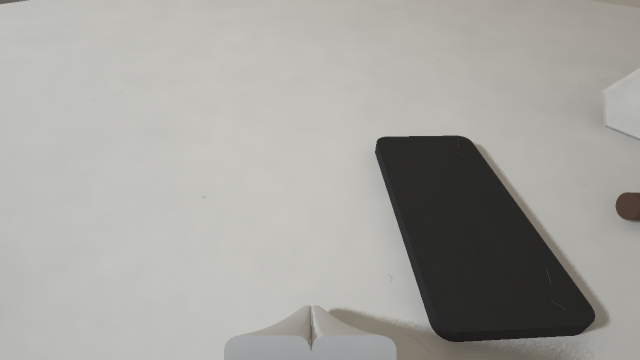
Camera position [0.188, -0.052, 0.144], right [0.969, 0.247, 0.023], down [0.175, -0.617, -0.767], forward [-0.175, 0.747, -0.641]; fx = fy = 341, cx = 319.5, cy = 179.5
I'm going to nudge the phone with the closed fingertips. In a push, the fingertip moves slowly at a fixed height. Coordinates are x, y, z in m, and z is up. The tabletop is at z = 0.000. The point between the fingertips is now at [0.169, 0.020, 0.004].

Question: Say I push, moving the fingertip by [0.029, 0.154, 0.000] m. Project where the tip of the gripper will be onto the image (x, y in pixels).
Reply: [402, 139]

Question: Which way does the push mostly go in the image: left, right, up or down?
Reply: up

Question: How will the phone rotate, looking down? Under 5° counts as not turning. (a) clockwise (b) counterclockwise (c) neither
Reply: a
